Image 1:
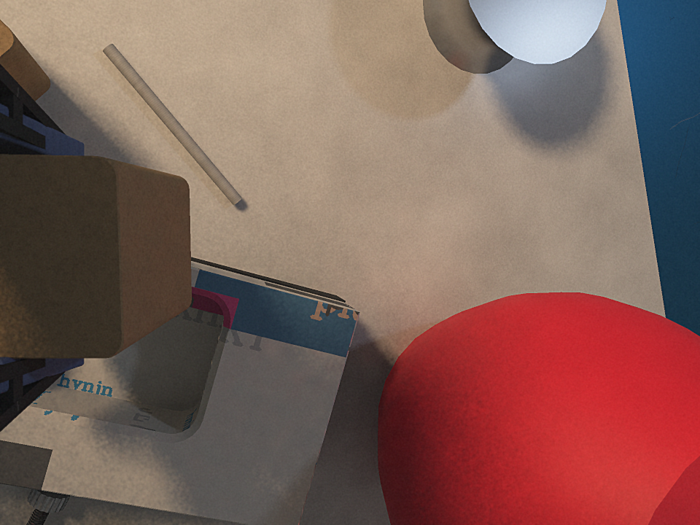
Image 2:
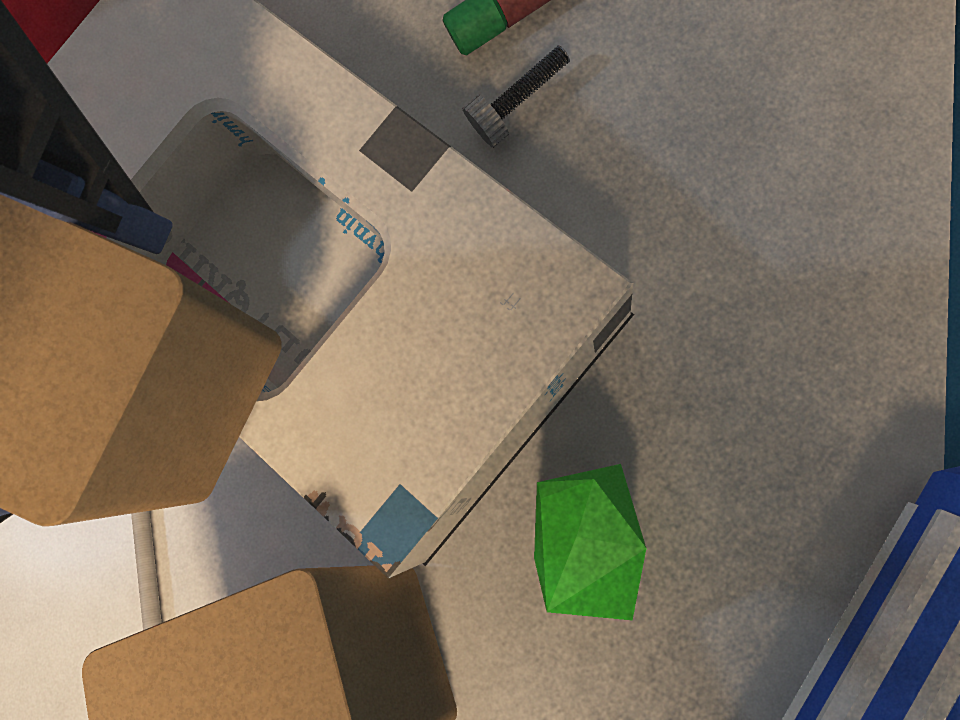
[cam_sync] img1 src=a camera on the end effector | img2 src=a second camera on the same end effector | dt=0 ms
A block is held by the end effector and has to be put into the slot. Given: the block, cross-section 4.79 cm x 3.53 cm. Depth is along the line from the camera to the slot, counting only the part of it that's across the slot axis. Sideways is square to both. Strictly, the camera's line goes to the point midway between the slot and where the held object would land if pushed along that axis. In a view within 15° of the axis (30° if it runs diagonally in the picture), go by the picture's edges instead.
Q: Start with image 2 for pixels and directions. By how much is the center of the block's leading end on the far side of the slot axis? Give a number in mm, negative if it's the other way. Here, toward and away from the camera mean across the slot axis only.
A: 0.5
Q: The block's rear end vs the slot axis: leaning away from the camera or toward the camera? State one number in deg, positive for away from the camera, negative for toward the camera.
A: -10
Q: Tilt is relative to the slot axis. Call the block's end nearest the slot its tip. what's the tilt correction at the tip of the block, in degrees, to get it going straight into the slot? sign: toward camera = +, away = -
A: +10°
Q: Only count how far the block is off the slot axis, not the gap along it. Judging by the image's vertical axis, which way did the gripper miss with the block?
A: Down
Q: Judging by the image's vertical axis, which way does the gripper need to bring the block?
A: Up
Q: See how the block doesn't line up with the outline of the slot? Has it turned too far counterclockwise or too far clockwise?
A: counterclockwise
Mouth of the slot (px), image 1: (113, 350)
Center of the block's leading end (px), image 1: (96, 243)
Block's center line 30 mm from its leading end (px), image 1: (30, 251)
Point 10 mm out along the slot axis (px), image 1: (104, 357)
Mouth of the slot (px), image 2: (234, 243)
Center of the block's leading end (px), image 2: (132, 369)
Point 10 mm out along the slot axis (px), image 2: (208, 227)
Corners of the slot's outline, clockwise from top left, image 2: (211, 94), (395, 242), (259, 405), (86, 244)
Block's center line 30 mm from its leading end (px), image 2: (34, 344)
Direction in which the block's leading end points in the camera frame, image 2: [0.00, 0.12, 0.99]
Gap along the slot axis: 13.2 mm
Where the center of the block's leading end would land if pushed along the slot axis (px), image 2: (173, 378)
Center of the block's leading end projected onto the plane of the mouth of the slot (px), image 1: (108, 243)
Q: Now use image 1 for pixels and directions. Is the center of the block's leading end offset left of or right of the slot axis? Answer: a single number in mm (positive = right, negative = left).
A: -0.4
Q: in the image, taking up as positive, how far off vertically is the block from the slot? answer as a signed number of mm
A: +30.4 mm
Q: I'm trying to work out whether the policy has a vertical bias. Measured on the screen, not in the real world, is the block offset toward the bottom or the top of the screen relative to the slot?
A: Top
